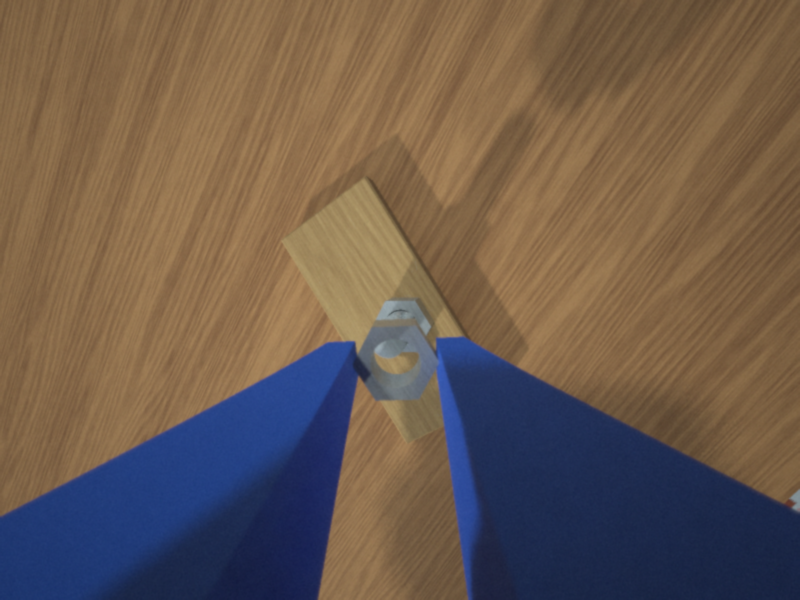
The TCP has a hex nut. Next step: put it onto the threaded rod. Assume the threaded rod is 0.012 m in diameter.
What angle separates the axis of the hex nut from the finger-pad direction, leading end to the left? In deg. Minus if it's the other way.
0
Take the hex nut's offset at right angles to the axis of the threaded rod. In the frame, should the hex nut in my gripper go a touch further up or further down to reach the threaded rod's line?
up
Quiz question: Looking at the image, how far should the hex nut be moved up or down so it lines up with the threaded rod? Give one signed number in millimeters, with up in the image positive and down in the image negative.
+0.9 mm
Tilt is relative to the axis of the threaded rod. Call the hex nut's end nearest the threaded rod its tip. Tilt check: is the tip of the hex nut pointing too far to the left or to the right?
left
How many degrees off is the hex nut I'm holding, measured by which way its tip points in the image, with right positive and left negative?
-11°
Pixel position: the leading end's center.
(396, 352)
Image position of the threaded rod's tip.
(386, 340)
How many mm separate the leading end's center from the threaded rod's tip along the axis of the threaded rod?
8.2 mm
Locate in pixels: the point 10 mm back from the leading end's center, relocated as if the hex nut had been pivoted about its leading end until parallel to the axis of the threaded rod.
(387, 363)
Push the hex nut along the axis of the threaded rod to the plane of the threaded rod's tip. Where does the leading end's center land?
(402, 344)
